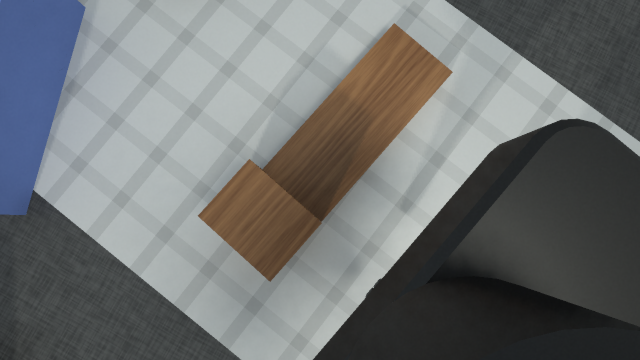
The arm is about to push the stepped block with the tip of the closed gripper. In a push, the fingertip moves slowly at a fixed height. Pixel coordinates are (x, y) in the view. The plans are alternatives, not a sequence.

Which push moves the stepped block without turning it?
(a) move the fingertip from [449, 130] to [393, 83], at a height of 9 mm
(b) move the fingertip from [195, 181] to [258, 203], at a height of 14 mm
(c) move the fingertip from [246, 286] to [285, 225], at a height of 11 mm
(c)
